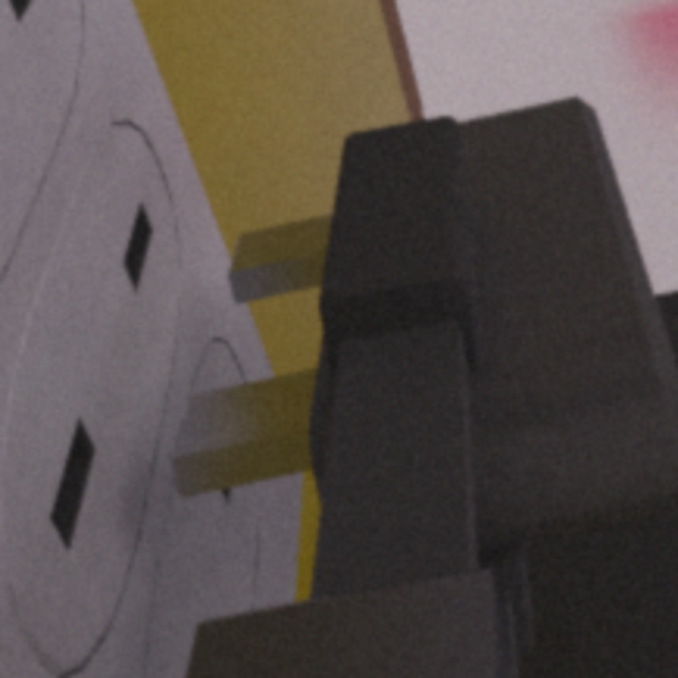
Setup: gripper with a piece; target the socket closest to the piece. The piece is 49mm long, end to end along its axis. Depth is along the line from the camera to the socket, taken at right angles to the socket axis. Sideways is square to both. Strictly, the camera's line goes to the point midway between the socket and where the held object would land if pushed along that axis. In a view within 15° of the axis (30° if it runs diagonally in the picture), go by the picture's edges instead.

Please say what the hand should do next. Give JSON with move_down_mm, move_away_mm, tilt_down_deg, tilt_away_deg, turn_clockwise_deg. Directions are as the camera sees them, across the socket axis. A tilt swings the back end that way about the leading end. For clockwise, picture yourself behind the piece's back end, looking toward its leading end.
{"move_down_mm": -1.5, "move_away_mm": -6.4, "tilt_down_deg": 1, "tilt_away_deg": 1, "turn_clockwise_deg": -17}
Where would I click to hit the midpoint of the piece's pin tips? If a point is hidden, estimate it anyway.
(211, 346)
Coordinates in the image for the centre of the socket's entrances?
(110, 349)
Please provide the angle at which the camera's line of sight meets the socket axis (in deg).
66
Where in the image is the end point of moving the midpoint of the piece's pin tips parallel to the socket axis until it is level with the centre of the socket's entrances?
(133, 362)
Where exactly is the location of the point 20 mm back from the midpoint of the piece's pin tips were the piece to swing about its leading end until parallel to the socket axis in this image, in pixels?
(384, 311)
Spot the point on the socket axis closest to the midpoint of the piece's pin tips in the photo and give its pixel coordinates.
(191, 333)
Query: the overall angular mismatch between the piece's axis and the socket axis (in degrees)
1
